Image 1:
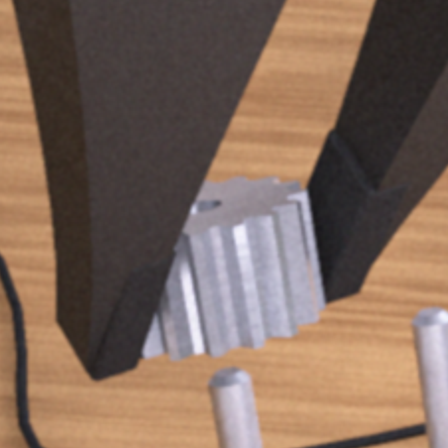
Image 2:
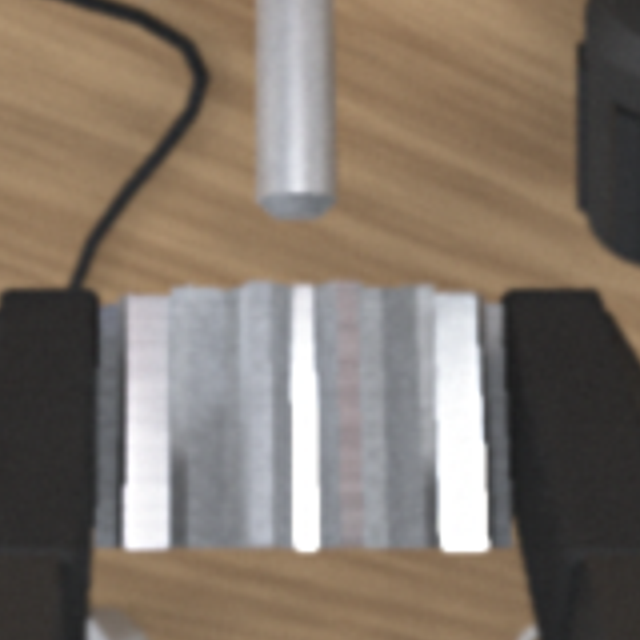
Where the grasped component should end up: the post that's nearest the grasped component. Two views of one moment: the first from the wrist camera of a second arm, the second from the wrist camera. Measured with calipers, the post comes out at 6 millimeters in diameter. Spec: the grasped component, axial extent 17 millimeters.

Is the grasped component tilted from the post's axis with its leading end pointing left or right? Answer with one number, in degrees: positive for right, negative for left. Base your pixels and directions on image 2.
0
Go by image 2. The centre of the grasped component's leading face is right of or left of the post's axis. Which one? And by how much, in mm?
0 mm
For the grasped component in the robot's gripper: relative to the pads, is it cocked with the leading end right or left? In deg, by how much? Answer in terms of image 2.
0°
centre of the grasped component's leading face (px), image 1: (219, 323)
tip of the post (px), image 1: (227, 371)
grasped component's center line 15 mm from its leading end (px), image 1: (200, 218)
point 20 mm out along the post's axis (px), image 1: (203, 232)
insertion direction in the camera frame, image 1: [0.15, 0.93, 0.34]
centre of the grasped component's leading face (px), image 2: (298, 310)
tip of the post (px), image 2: (297, 216)
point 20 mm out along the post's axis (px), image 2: (300, 493)
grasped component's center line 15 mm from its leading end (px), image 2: (301, 523)
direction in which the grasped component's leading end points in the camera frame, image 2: [0.00, -0.97, 0.26]
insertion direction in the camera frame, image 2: [0.00, -0.96, 0.27]
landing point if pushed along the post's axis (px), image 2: (297, 216)
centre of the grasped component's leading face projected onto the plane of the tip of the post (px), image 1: (227, 371)
